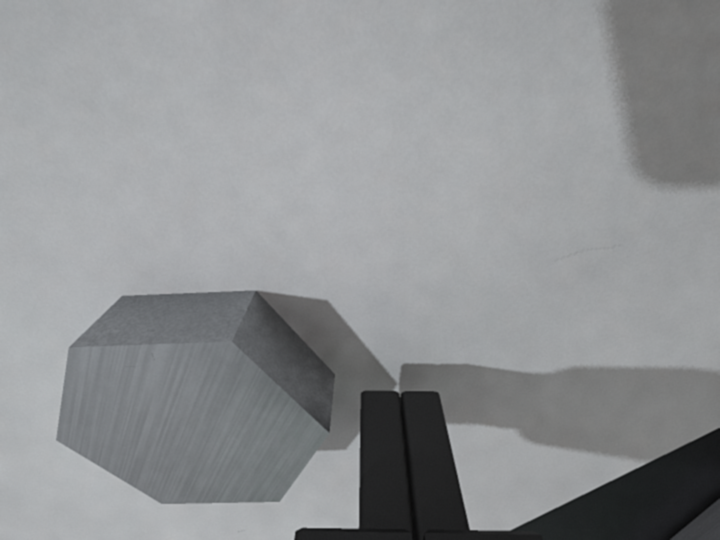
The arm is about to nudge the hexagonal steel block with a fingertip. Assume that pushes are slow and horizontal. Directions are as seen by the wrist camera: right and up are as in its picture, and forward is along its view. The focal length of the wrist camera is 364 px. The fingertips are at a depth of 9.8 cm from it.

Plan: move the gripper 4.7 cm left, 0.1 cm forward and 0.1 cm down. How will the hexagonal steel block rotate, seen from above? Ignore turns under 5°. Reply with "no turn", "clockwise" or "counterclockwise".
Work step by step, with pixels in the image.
The push goes from (398, 408) to (226, 410).
In the image, it goes mostly left.
The center of mass is at (205, 404). Projected to the push's height, it's at (203, 409).
The push's line passes through the center of mass.
Pushing left, through the center of mass, slides it with almost no turn.
Answer: no turn

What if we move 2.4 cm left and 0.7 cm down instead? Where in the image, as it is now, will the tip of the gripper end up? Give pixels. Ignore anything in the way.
(311, 435)
